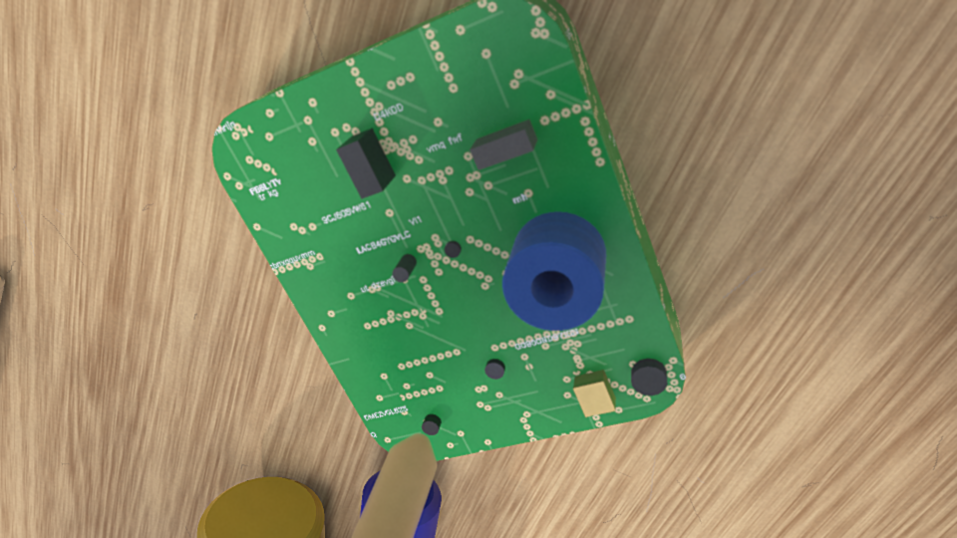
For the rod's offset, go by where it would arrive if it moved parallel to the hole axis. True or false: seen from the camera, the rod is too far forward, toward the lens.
False

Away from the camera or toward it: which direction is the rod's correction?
Toward the camera.

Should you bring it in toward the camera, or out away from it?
In toward the camera

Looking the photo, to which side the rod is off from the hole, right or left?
Left

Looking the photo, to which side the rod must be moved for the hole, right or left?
Right
